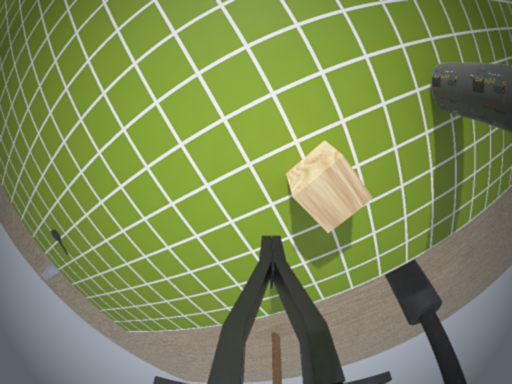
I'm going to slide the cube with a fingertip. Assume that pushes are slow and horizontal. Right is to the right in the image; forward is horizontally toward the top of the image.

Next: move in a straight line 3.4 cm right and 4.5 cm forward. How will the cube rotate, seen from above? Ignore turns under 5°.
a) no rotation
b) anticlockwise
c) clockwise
c

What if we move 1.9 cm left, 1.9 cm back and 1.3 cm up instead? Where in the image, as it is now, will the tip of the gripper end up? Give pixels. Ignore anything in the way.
(248, 271)

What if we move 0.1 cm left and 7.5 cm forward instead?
(273, 159)

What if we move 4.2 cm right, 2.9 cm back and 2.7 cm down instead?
(308, 249)

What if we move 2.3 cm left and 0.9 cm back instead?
(243, 252)

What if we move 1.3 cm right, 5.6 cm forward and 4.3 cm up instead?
(301, 218)
